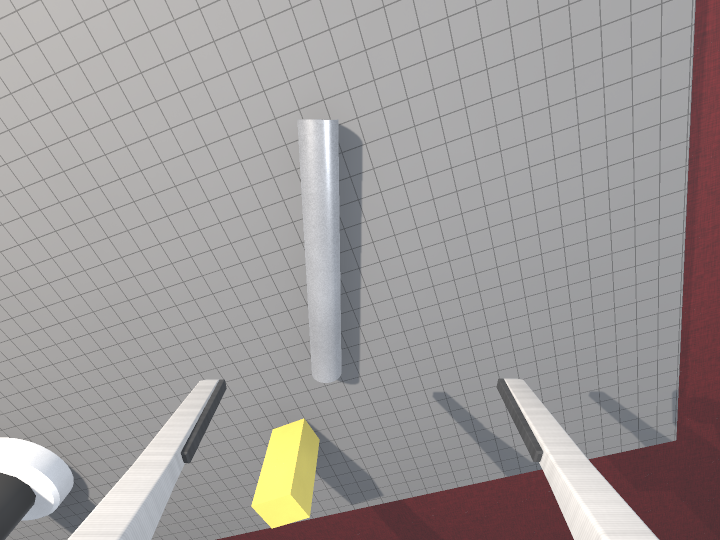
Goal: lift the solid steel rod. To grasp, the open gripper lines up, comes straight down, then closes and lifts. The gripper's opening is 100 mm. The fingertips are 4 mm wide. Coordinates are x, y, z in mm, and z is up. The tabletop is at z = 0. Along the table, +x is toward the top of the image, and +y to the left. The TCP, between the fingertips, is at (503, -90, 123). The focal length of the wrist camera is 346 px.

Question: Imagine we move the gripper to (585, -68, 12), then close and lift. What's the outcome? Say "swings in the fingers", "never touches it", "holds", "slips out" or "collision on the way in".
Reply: swings in the fingers

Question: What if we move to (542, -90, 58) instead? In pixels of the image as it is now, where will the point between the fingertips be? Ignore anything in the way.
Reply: (361, 228)

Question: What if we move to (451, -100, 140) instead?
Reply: (386, 519)
